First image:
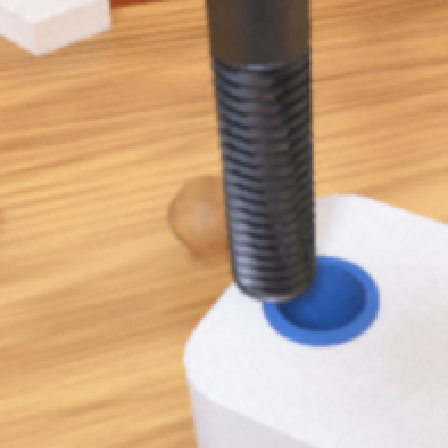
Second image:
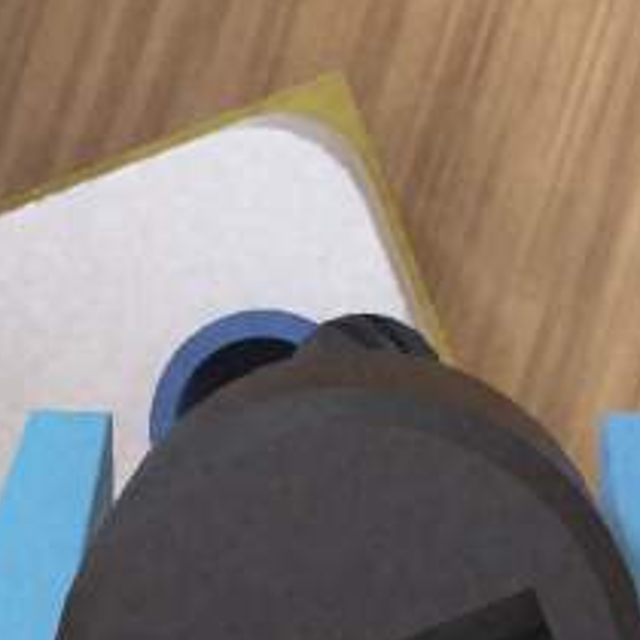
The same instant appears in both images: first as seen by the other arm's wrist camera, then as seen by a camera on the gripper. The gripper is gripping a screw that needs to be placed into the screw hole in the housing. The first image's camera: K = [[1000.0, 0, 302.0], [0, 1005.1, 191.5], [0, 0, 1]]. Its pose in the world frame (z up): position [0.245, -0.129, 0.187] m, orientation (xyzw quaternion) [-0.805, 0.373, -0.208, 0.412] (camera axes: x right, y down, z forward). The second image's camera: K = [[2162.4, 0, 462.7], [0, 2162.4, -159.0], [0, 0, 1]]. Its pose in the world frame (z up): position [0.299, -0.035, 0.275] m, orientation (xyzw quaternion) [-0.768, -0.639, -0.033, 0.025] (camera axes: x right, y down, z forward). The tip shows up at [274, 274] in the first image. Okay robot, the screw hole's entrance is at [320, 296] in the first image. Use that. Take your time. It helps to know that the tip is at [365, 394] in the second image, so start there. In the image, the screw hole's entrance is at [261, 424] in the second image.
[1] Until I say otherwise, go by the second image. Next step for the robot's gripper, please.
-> Shift the screw 9.9 mm left and 2.8 mm toward the bottom of the picture. Then push it straight in.
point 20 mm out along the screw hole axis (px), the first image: [318, 213]
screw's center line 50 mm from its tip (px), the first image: [260, 40]
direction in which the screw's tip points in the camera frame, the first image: [0.02, 0.76, 0.65]
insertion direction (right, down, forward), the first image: [0.03, 0.76, 0.65]
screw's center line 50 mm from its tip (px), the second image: [360, 499]
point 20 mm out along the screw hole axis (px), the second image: [249, 463]
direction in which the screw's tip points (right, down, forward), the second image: [-0.04, 0.10, 0.99]
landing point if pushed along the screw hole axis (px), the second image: [365, 393]
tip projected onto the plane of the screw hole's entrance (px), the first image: [274, 274]
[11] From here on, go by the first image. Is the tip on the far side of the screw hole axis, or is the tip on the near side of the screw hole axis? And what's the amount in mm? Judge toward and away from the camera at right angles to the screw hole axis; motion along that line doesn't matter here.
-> far side, 6.1 mm
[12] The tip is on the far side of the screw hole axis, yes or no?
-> yes
